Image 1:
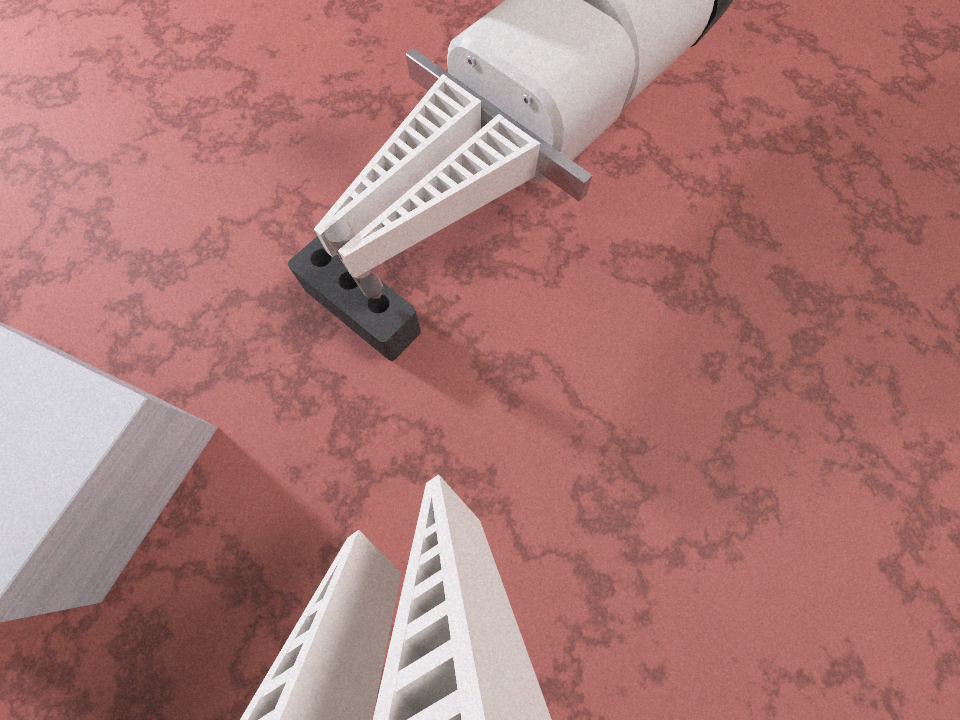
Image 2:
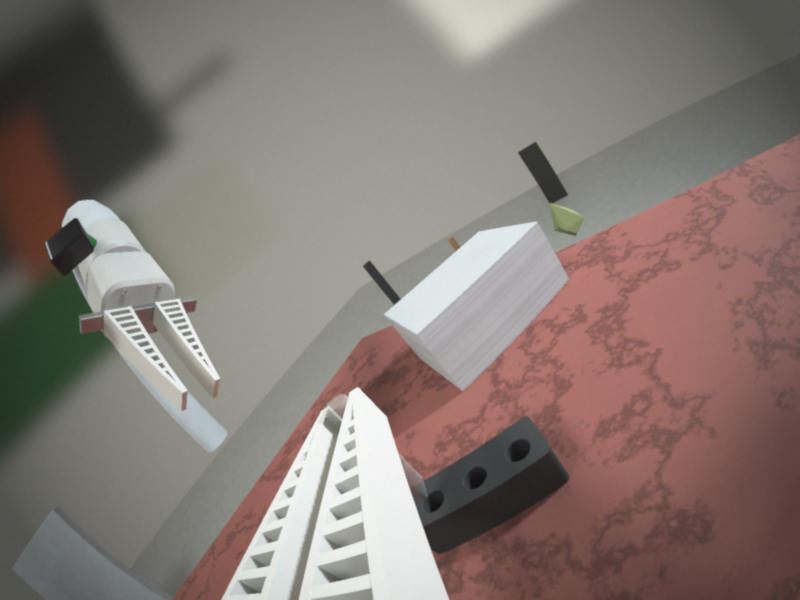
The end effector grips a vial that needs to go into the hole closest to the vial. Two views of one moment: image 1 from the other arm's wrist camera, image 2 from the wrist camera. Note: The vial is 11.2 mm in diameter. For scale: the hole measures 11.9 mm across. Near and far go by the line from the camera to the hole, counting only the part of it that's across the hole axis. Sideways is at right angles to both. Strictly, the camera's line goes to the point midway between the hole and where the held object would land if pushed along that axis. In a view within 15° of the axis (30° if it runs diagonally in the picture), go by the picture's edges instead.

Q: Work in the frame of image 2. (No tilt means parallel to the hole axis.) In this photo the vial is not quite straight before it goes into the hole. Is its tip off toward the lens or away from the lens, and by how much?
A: Toward the lens, 3°
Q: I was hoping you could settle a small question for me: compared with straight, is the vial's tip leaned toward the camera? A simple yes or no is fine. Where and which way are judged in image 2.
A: Yes
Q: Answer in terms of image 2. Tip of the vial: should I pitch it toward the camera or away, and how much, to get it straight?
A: Away, 3°
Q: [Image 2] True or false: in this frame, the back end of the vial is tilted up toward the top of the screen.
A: True
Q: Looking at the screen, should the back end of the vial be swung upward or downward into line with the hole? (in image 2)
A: downward
